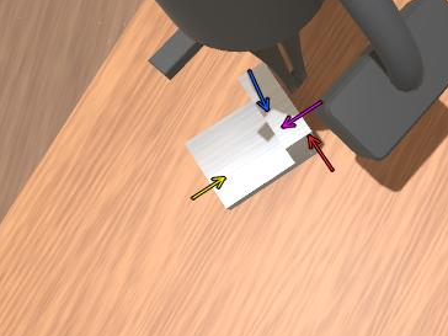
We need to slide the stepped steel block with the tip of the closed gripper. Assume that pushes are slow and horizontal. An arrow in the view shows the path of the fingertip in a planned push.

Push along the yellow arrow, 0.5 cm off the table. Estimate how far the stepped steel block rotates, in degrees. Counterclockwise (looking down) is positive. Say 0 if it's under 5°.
0
